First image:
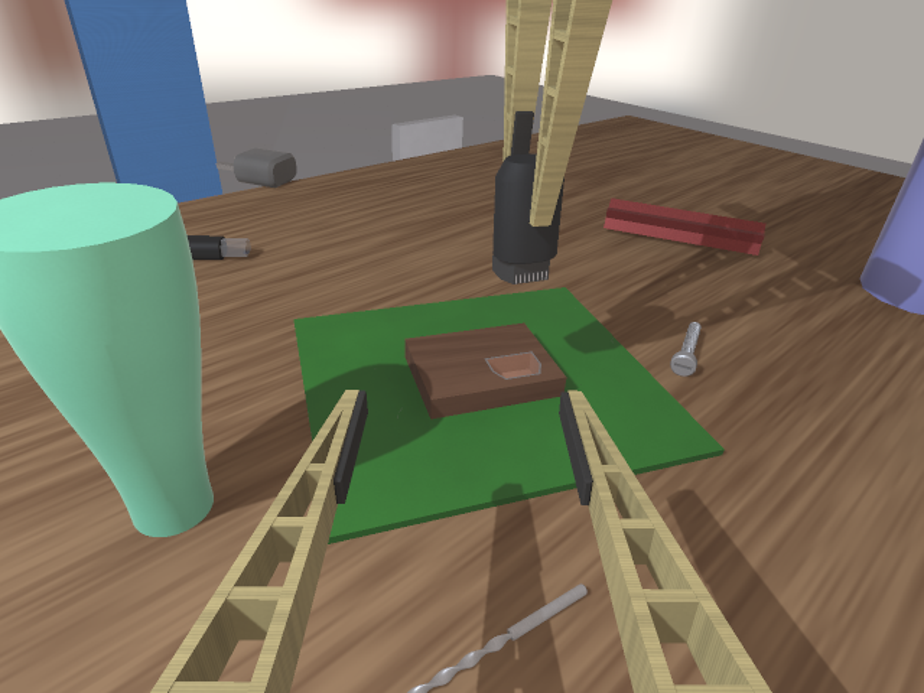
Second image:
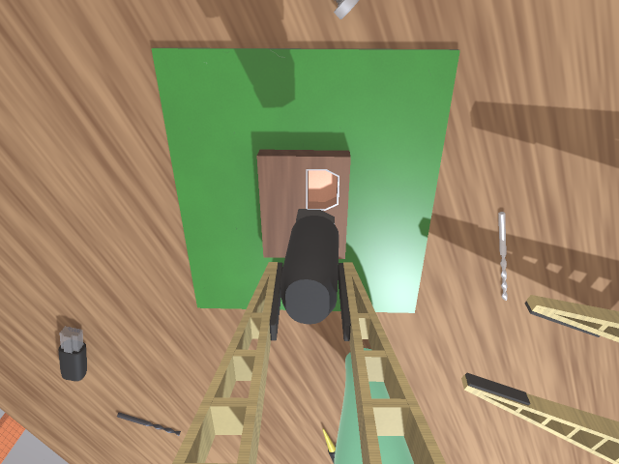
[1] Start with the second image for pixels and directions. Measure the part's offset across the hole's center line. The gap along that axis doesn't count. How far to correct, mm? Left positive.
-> -2 mm

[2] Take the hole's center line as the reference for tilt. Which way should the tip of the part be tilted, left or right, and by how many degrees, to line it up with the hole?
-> Left, 3 degrees
